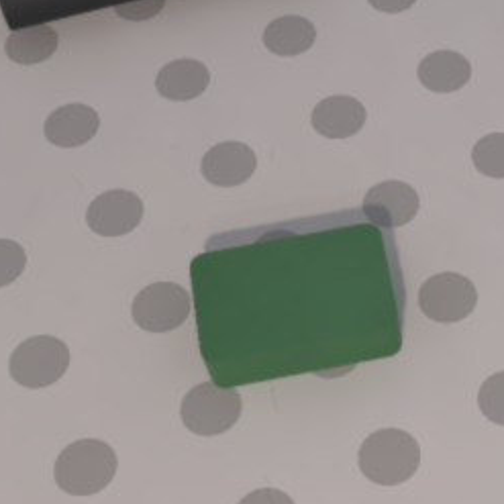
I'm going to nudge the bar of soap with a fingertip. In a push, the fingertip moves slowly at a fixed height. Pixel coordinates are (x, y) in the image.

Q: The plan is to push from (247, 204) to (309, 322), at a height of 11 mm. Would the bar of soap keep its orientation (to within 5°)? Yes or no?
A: Yes
